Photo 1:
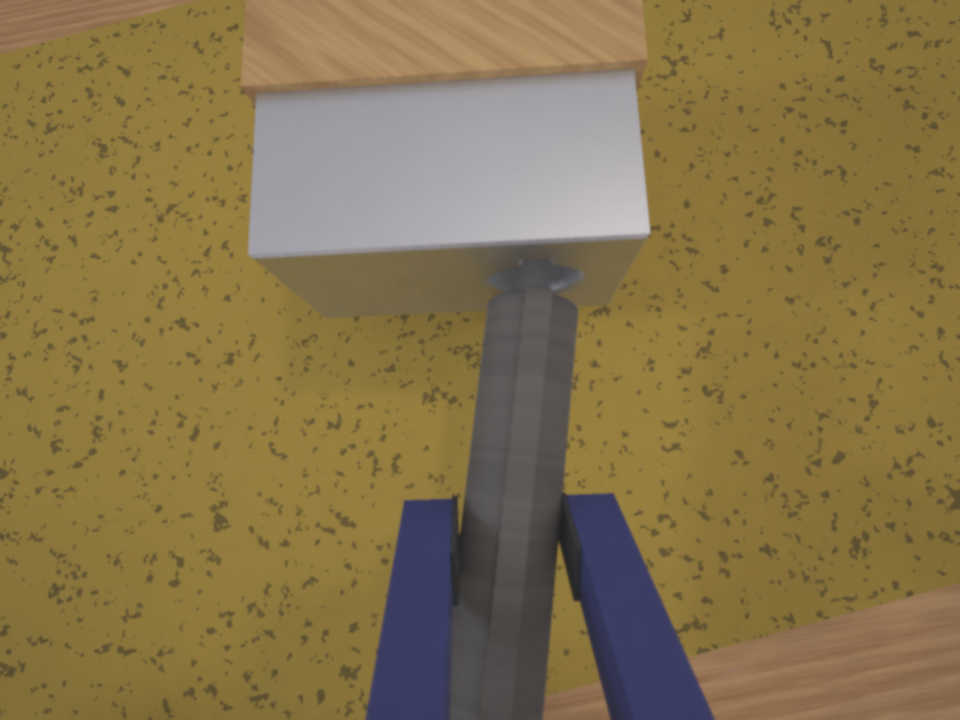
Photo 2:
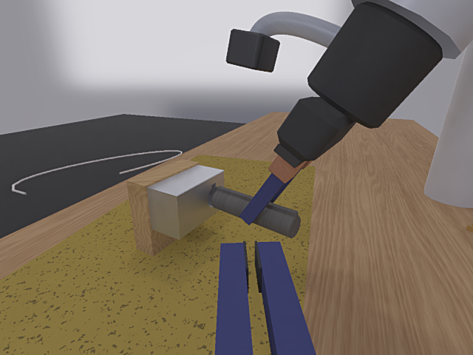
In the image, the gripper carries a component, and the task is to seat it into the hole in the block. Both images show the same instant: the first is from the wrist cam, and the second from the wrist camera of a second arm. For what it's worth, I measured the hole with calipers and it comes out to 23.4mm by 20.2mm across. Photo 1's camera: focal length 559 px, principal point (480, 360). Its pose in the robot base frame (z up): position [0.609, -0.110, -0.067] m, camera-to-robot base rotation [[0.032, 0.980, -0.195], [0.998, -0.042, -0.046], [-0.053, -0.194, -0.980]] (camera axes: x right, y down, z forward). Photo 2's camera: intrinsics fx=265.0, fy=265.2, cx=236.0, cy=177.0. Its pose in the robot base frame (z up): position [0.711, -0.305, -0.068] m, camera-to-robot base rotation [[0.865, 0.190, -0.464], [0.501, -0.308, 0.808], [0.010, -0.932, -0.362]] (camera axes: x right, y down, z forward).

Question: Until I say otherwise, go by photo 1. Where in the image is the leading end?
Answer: (533, 304)

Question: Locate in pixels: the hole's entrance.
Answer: (534, 282)

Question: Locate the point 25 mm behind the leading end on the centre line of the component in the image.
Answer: (521, 416)

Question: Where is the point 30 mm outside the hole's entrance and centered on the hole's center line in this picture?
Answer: (541, 418)

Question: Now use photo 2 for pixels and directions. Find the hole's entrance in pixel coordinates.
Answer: (214, 196)

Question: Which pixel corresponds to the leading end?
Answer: (217, 198)

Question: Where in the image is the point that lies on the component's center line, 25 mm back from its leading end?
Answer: (236, 205)

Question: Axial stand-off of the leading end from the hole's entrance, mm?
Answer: 4.6 mm

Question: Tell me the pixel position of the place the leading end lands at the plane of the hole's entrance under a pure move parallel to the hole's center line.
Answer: (213, 197)

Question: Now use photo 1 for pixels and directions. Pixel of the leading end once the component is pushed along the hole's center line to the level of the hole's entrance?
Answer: (532, 284)

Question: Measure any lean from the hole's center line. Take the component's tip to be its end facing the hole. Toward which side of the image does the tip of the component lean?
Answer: Right

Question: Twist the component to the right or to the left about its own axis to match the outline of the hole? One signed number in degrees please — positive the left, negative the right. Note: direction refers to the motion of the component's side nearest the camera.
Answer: 4

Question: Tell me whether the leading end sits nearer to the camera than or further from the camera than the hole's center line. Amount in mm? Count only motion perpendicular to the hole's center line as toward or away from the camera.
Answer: 0.8 mm further

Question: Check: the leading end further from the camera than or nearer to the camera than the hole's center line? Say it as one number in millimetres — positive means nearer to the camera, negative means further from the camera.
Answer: -0.8

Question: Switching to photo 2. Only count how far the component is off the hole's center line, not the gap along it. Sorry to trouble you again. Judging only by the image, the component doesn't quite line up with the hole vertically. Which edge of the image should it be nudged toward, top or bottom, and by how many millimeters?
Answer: Top, 1.0 mm

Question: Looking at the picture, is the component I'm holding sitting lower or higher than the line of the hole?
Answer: lower
